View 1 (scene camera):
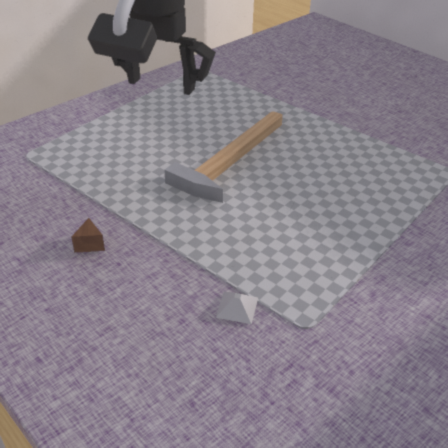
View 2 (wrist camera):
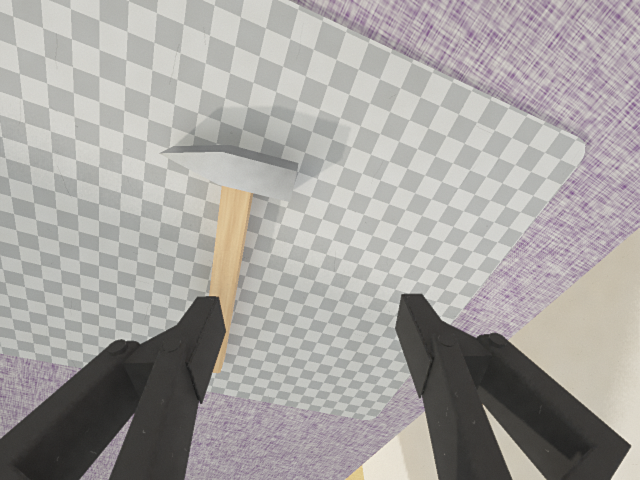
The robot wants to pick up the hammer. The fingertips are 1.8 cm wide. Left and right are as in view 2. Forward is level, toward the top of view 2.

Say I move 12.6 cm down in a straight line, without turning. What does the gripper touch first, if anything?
The hammer
